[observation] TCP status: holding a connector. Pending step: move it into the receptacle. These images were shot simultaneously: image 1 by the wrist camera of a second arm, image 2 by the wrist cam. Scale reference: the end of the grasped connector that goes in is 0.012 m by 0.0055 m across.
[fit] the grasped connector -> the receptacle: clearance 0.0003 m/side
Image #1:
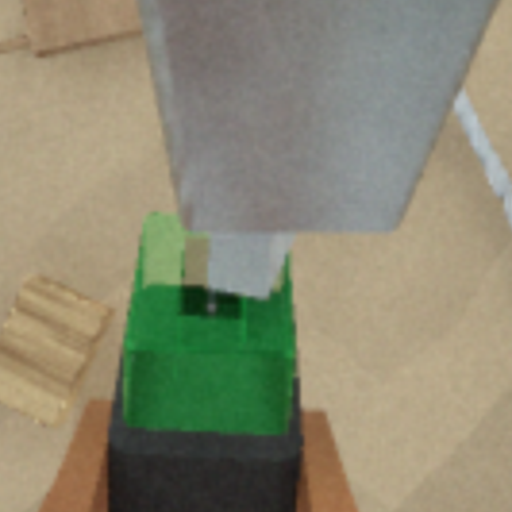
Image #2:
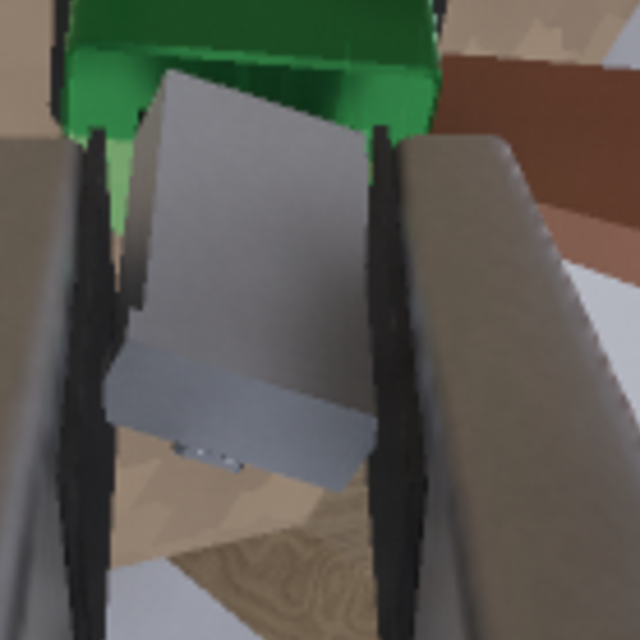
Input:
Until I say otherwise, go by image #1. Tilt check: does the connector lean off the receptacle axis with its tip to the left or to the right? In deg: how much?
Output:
1° right
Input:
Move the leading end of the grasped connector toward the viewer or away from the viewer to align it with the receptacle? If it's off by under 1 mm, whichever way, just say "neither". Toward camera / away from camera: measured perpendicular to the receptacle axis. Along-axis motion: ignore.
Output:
neither
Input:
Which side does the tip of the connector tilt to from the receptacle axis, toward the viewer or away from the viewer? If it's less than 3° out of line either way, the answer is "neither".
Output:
neither
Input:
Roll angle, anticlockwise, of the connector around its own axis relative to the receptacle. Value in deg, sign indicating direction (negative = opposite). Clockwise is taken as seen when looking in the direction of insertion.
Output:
-16
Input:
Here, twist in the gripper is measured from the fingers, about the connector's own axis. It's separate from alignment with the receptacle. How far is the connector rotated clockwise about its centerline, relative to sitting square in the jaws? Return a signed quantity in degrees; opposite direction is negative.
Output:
22
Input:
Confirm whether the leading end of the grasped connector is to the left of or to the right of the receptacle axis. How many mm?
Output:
3.9 mm right
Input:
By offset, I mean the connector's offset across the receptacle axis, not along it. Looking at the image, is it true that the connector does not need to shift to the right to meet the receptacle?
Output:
Yes
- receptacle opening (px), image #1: [213, 275]
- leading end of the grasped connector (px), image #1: [254, 260]
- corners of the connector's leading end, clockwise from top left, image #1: [244, 222], [297, 233], [266, 302], [207, 289]
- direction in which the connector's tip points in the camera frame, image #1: [-0.03, 0.90, 0.43]
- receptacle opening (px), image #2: [240, 157]
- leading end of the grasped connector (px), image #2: [249, 131]
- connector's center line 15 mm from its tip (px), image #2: [241, 325]
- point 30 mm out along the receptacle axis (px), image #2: [233, 583]
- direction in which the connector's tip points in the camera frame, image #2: [0.12, -0.64, 0.76]
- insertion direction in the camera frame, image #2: [0.10, -0.64, 0.76]
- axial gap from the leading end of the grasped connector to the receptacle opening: 2.1 mm
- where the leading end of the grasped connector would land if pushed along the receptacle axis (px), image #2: [249, 108]
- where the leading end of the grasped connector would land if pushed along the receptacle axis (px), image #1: [253, 278]
